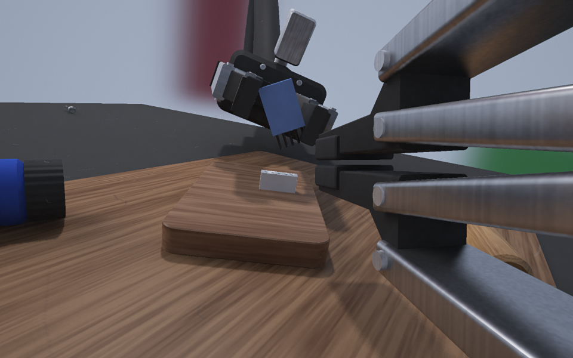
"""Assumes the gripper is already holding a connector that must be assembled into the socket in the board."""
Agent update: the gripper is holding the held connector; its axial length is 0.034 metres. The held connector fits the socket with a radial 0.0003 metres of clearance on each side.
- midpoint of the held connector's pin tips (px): (293, 145)
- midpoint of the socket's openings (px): (279, 173)
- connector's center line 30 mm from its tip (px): (276, 91)
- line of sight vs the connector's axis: 80.0 deg
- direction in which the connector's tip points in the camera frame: [0.29, 0.92, 0.26]
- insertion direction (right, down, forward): [-0.13, 0.95, 0.27]
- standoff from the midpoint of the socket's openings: 14.6 mm
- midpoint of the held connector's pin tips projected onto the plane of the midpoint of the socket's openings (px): (289, 170)
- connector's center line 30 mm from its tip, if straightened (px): (300, 89)
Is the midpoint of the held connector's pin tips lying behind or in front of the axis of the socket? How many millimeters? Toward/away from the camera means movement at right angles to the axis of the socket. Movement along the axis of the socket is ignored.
behind, 9.3 mm
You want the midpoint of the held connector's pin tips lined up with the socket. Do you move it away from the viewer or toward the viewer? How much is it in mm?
toward, 9.3 mm
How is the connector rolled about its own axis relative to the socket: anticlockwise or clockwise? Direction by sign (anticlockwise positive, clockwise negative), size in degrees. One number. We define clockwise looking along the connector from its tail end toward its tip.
3.5
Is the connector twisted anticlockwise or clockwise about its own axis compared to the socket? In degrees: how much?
anticlockwise, 3.5 deg
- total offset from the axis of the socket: 10.7 mm
